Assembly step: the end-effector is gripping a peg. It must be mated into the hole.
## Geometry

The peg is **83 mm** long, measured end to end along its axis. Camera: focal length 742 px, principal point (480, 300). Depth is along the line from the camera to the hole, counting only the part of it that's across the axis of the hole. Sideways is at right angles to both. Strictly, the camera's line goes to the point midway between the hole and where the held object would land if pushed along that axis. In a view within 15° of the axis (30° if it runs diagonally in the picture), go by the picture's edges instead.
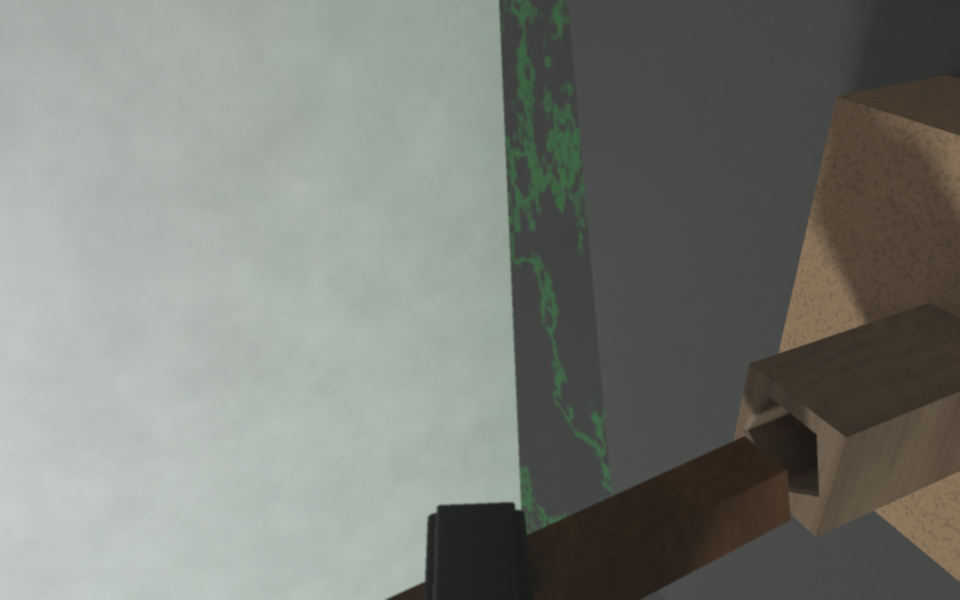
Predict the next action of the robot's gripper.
Tilt the peg's back end 3° up in the image, pivoting on its tip. Shift the peg 4 mm up in the image and 3 mm farther from the camera. Then slide it straight in.
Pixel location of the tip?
(759, 480)
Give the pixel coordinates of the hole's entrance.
(781, 448)
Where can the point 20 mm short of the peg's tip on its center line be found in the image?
(673, 522)
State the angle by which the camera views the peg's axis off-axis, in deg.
54
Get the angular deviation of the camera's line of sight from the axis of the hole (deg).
53
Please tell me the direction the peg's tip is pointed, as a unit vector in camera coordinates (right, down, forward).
[0.89, -0.27, 0.37]
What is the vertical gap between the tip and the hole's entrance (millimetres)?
10
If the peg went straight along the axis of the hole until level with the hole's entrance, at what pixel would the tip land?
(799, 463)
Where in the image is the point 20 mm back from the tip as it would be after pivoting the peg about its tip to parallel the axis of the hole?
(669, 516)
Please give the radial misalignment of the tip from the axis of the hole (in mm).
5
